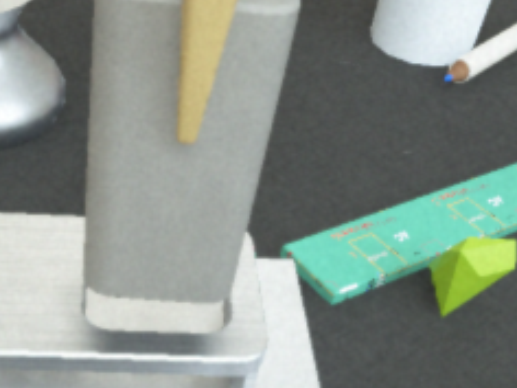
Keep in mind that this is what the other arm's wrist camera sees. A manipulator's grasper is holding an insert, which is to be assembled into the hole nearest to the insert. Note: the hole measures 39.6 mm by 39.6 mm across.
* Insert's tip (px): (156, 254)
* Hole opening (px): (156, 280)
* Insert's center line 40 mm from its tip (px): (175, 115)
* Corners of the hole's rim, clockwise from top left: (89, 234), (221, 240), (231, 331), (83, 326)
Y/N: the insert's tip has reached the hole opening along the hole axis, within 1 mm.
No
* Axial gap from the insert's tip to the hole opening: 10.3 mm
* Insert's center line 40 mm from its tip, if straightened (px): (167, 114)
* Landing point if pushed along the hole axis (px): (154, 284)
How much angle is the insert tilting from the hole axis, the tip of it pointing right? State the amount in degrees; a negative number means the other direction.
-3
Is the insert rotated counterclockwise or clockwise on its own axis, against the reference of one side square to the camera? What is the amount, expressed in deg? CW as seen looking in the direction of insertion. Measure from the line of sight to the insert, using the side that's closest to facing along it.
Counterclockwise, 6°
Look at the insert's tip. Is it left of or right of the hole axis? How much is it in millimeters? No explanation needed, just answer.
Left, 0.5 mm
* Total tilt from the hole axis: 3°
